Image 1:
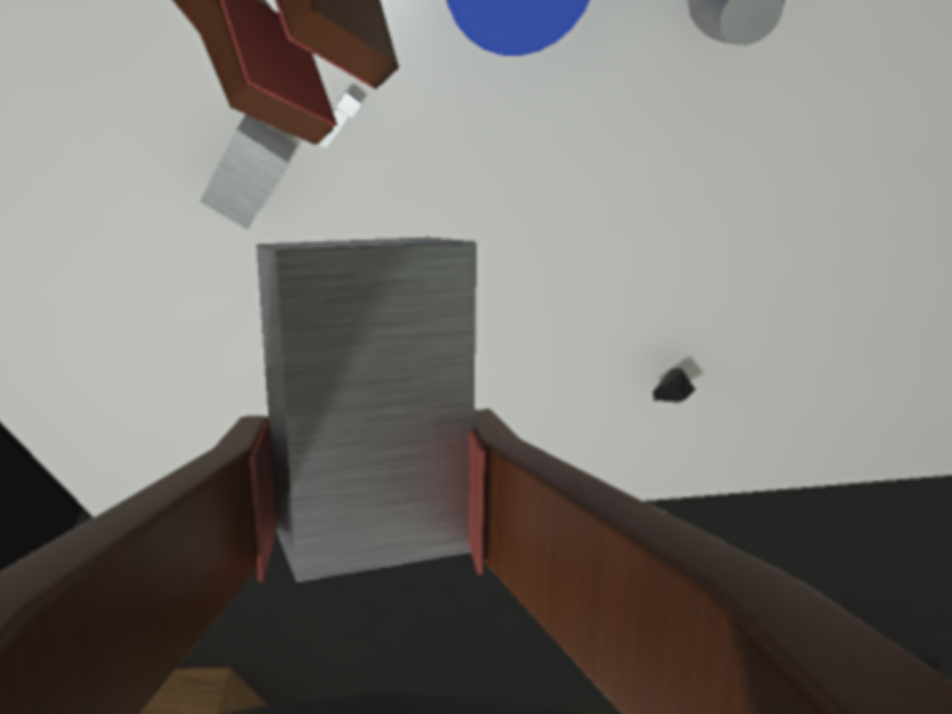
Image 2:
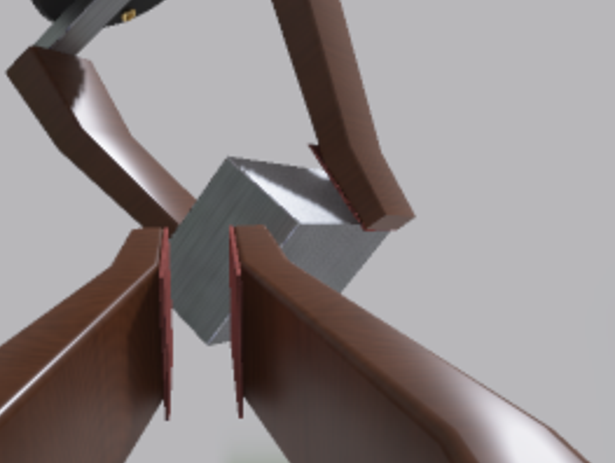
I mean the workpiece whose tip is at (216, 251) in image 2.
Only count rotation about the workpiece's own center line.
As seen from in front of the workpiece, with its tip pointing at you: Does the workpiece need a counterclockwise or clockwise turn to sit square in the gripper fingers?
Clockwise
